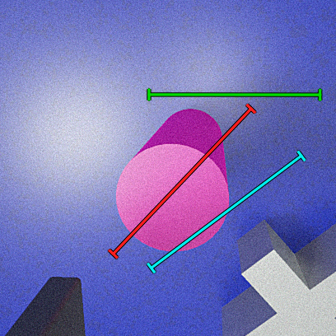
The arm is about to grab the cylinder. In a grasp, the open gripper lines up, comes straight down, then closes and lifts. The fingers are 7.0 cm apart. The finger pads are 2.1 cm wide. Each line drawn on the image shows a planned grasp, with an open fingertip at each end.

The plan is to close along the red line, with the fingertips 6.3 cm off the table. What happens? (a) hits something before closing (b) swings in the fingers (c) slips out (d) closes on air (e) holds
e
